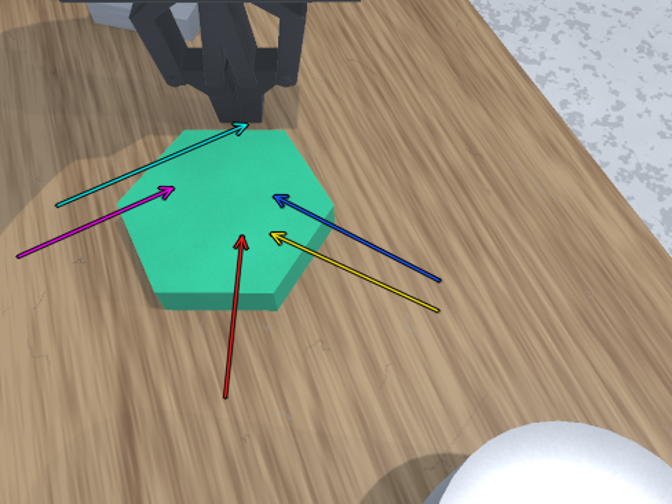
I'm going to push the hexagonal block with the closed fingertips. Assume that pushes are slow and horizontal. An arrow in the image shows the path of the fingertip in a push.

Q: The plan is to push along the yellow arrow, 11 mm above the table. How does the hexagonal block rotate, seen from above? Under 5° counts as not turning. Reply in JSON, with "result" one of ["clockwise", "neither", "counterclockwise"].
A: {"result": "neither"}
